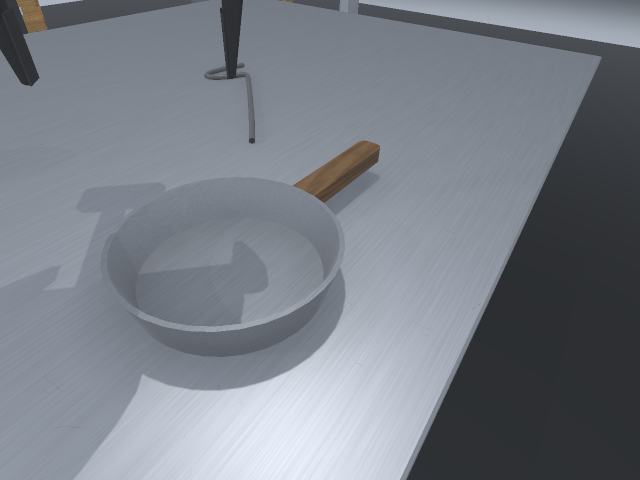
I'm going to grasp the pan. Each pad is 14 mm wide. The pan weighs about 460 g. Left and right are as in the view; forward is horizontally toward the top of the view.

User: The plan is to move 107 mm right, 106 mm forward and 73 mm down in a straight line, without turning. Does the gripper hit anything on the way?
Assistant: No
